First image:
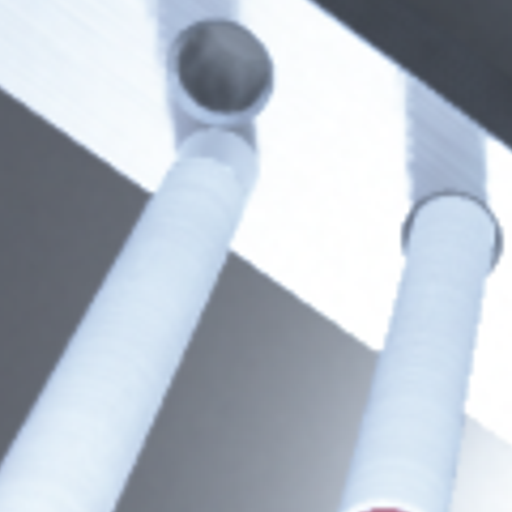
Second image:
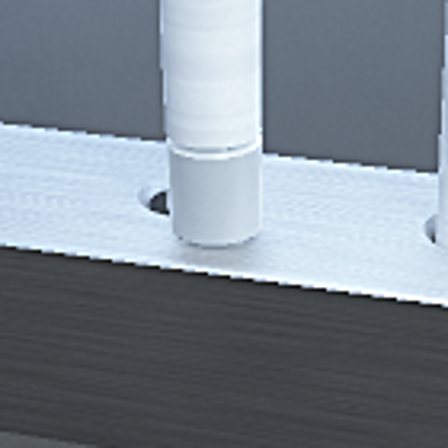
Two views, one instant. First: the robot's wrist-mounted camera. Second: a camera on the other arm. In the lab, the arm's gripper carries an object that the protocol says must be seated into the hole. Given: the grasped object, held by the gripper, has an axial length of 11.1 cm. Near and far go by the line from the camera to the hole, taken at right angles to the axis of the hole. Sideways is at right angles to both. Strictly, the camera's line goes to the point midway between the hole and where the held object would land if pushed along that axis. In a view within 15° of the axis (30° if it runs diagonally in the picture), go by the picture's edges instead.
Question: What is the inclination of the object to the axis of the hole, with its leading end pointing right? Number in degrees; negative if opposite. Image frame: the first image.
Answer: 0
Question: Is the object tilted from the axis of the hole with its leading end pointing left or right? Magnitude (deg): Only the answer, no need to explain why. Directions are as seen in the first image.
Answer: 0 degrees
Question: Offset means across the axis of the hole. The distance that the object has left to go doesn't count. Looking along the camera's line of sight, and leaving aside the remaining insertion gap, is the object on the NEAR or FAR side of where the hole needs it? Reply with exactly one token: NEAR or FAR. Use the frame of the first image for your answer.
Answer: FAR
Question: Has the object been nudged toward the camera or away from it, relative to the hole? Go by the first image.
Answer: Away from it
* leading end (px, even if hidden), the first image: (219, 166)
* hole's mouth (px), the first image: (220, 73)
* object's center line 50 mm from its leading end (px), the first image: (124, 354)
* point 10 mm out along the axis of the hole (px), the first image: (204, 102)
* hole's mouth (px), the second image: (194, 194)
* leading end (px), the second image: (216, 233)
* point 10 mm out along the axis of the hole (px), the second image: (191, 103)
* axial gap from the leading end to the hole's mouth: 0.2 mm
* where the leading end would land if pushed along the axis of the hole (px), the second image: (216, 235)
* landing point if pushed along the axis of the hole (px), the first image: (219, 166)
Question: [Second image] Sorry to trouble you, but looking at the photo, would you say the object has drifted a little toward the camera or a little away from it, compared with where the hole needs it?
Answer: toward
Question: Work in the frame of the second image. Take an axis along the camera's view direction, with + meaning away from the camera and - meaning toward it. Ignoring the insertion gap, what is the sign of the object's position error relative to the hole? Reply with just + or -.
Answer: -
